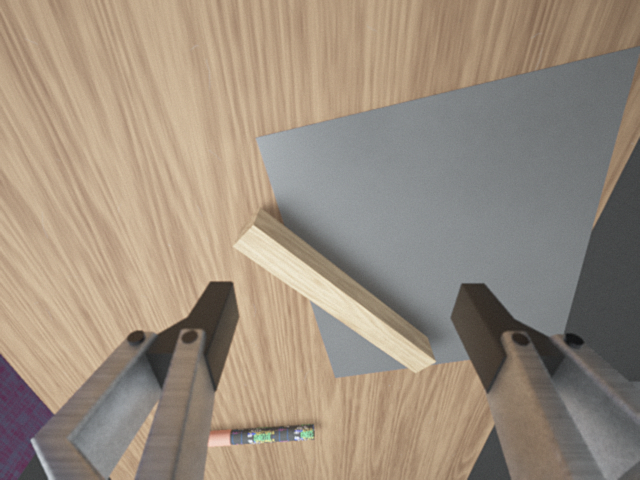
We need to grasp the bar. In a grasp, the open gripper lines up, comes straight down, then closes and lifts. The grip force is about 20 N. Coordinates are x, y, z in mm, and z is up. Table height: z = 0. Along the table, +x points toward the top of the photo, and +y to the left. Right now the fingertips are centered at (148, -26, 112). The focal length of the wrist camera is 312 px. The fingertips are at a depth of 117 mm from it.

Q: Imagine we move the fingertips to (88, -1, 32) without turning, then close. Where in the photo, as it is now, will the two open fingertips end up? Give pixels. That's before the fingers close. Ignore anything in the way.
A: (239, 283) and (357, 284)

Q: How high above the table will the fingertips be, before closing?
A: 32 mm

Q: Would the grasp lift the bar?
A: No

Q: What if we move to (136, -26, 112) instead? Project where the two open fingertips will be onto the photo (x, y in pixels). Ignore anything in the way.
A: (241, 322) and (448, 324)

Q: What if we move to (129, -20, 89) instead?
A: (241, 295) and (415, 296)

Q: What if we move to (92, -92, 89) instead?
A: (387, 347) and (540, 348)

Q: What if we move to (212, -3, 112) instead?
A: (119, 120) and (427, 123)

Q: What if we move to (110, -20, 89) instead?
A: (247, 322) and (410, 323)

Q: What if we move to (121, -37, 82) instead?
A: (280, 297) and (442, 298)

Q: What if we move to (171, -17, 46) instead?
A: (242, 176) and (401, 178)

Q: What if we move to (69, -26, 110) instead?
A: (259, 410) and (418, 411)
